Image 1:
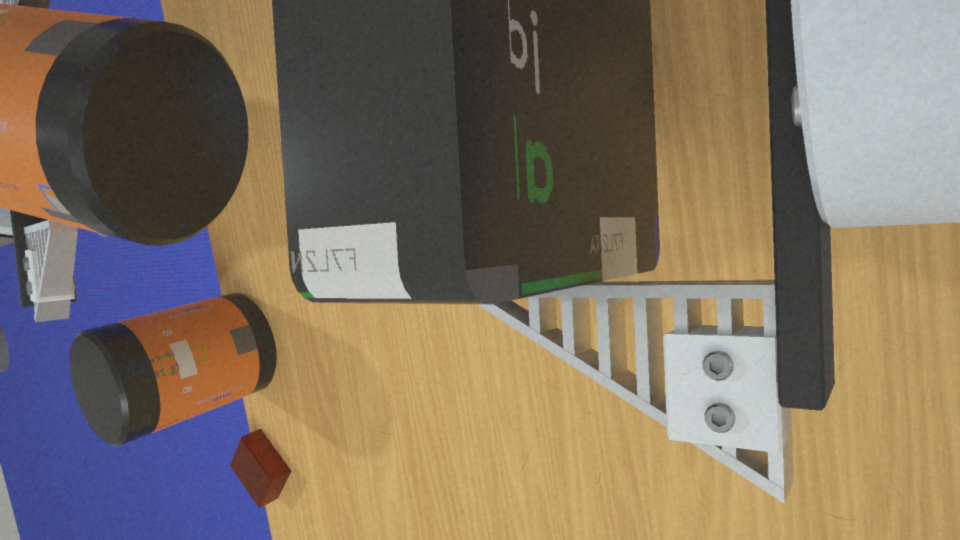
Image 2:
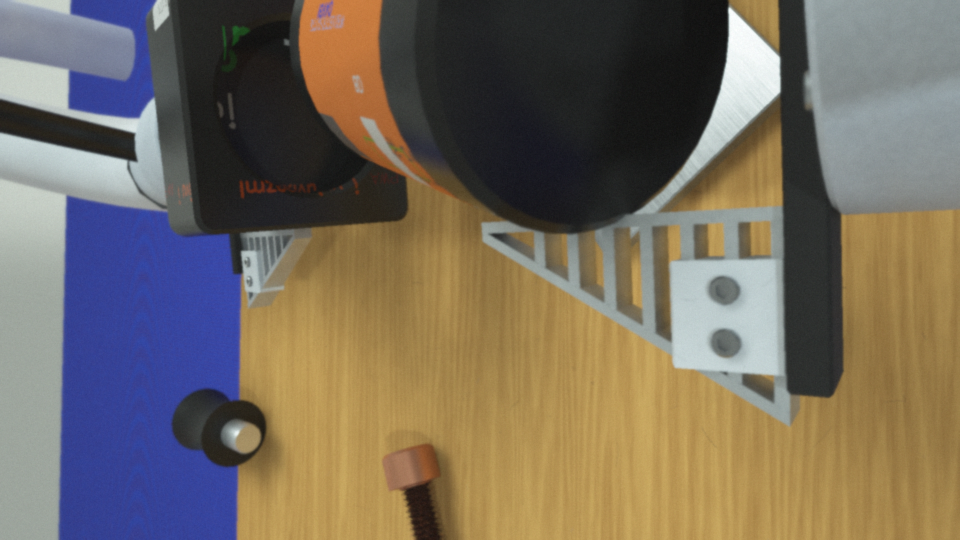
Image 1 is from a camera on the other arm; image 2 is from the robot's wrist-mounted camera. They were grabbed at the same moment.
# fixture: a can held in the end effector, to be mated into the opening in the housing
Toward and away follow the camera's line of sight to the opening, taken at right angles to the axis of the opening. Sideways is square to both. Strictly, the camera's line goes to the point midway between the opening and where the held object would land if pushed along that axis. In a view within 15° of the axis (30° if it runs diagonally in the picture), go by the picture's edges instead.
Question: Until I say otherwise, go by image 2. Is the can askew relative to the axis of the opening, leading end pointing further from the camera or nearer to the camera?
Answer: Further

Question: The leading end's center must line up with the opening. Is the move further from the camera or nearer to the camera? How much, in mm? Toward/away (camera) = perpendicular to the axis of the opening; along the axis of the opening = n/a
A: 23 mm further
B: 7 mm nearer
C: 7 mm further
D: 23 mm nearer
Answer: C

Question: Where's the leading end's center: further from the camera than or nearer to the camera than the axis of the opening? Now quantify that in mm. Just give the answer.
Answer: 7 mm nearer

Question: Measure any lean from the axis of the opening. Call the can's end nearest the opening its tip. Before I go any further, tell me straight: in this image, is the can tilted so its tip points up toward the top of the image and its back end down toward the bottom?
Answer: Yes

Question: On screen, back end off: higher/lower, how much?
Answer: Lower, 8°

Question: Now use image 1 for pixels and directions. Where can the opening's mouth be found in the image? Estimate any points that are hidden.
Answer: (429, 94)

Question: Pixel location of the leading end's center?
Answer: (177, 139)

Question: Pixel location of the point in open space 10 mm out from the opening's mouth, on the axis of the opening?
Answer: (391, 102)

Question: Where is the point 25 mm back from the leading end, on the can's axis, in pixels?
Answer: (106, 126)

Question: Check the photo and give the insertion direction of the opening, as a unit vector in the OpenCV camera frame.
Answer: [0.84, -0.02, -0.54]

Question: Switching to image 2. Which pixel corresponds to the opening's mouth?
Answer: (307, 106)

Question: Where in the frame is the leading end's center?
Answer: (402, 51)

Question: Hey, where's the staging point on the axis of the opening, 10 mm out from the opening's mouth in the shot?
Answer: (319, 101)

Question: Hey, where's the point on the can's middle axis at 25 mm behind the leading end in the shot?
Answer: (443, 51)

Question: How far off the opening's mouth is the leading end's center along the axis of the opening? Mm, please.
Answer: 75 mm

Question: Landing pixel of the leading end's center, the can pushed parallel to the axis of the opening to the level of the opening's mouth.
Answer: (286, 104)

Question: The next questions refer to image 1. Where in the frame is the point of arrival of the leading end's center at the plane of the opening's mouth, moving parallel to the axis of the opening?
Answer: (406, 90)

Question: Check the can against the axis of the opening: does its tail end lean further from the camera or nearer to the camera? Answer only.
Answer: Nearer
